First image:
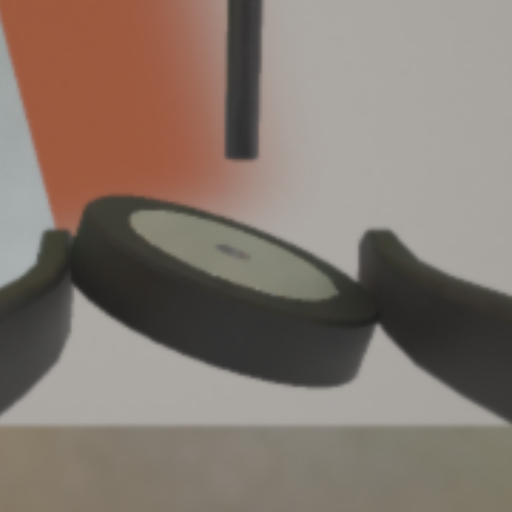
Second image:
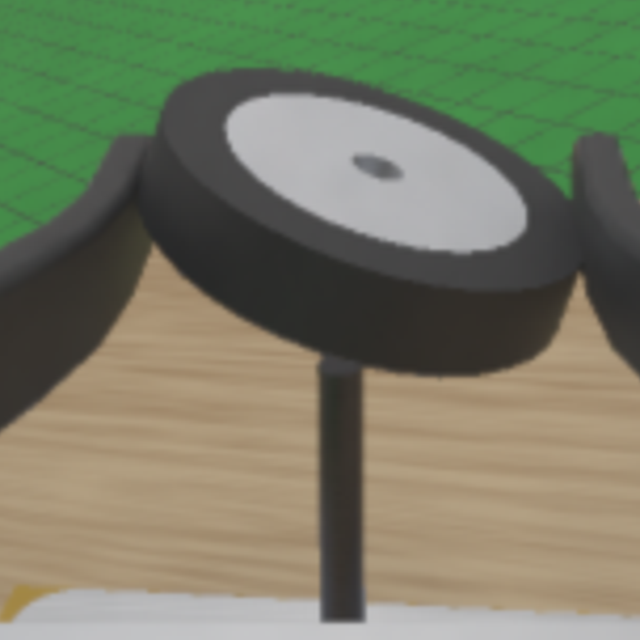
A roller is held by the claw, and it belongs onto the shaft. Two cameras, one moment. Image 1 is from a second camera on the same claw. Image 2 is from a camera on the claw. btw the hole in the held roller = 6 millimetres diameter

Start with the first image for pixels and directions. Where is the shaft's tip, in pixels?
(241, 157)
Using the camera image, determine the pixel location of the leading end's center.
(232, 251)
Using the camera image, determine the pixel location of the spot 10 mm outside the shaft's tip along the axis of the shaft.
(239, 218)
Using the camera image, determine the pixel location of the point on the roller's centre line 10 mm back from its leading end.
(211, 309)
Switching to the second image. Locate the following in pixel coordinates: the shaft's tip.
(340, 363)
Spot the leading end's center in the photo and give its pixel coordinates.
(349, 250)
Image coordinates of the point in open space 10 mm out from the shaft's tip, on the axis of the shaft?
(339, 281)
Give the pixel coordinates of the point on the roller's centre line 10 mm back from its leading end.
(377, 169)
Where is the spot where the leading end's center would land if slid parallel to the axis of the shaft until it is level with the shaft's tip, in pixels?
(350, 373)
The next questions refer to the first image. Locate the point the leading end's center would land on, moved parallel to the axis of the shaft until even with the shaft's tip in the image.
(234, 160)
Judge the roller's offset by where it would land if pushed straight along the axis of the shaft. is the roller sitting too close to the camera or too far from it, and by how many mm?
too close to the camera, 2.4 mm
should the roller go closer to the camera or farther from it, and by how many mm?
farther from the camera, 2.4 mm
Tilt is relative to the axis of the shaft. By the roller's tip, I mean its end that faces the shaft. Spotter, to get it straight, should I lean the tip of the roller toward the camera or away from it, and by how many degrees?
Toward the camera, 3°
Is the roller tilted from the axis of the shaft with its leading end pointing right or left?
Right
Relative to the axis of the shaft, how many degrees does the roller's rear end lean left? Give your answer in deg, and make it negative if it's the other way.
18
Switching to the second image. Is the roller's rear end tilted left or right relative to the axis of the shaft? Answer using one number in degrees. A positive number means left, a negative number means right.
-18
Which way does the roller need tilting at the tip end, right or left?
Right
